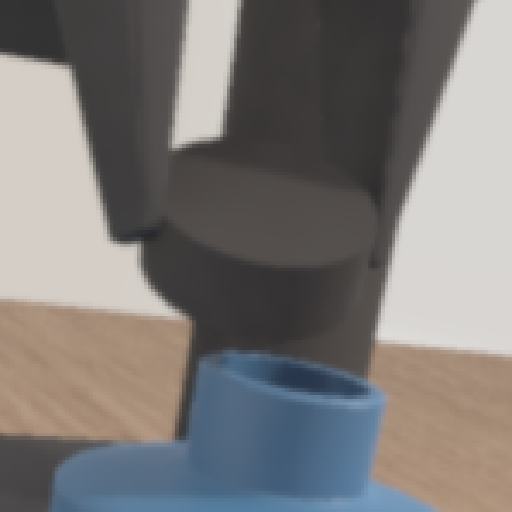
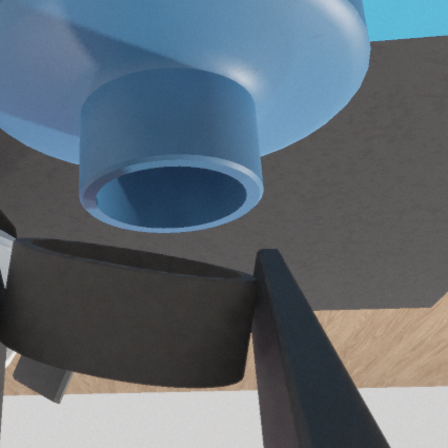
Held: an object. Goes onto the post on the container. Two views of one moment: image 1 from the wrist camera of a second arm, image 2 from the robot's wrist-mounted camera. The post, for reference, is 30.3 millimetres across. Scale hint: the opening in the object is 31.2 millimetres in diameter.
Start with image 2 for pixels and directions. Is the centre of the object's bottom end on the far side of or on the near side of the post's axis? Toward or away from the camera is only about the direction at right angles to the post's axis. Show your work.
Image 2: leading end at x=135, y=257, post at x=170, y=200
Image 1: leading end at x=249, y=273, post at x=294, y=376
Let g be the gap along the axis, d the offset away from image 2's camera, and s the offset to the right in image 2
s ≈ -5.7 mm
In image 2 it looks 8.2 mm out along the axis: 0.91 g + 0.41 d + 0.01 s = 8.2
In image 1 it looks 14.6 mm out along the axis: 0.98 g - 0.16 d + 0.09 s = 14.6
Solving: g = 13.7 mm, d = -10.3 mm
Answer: Near side

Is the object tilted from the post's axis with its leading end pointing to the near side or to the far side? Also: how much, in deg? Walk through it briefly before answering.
If it were straight, the object would be seen about 70° from end-on
It's seen about 94° from end-on
Its back end leans 94 - 70 = 24° to the far side, so its leading end points to the near side
Answer: Near side, 24 deg

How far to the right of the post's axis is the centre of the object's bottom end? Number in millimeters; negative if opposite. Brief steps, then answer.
Leading end at x=135, y=257, post at x=170, y=200
Gap along the axis ≈ 13.7 mm
Pushed straight on, it lands at x=134, y=172
Its miss has a component of 36.0 px left
Scale that way ≈ 6.29 px/mm
Offset = 36.0 / 6.29 = 5.7 mm
Answer: -5.7

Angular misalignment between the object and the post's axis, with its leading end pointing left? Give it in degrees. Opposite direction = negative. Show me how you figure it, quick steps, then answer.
Leading end at x=135, y=257
10 mm back along its center line: x=124, y=325
If it were straight, that would be at x=137, y=325
The difference has a component of 13.2 px left
At about 6.99 px/mm, that's 13.2 / 6.99 = 1.9 mm
Its back end leans asin(1.9 / 10) = 11° that way, so its leading end points right
Answer: -11
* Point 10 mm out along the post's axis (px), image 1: x=306, y=314
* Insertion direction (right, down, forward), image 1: [-0.20, 0.94, 0.29]
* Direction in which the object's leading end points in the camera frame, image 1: [-0.21, 0.70, 0.68]
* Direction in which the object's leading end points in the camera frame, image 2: [0.16, -0.99, 0.01]
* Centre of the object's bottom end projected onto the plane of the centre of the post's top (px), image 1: x=234, y=356

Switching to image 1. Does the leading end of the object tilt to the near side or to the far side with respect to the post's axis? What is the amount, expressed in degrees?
Far side, 26 deg

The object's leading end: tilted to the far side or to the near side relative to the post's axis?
Far side
